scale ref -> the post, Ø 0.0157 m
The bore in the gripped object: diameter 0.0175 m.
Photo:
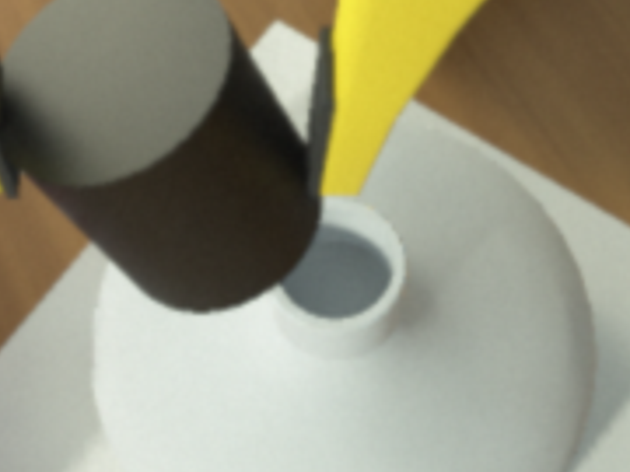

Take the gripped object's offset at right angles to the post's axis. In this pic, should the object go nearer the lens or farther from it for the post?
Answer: Farther
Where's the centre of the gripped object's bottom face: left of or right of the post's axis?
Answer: Left
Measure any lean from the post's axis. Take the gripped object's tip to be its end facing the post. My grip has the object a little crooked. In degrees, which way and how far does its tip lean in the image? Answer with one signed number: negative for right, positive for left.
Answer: -15°
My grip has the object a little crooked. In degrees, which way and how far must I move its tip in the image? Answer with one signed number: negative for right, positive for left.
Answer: 15°
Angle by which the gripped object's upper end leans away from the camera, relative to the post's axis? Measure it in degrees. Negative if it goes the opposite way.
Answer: 8
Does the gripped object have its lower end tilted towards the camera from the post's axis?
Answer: Yes
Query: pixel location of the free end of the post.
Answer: (334, 262)
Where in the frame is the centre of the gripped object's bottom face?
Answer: (219, 213)
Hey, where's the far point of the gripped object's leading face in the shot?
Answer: (212, 123)
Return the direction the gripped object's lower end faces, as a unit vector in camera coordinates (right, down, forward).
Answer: [0.36, 0.51, 0.78]
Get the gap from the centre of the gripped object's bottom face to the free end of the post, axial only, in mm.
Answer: 21.4 mm
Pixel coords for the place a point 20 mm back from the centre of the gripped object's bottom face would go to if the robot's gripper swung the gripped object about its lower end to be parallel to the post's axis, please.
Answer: (193, 111)
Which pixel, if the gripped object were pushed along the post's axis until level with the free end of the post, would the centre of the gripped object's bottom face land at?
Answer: (240, 293)
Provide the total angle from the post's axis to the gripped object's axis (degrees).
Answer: 16°
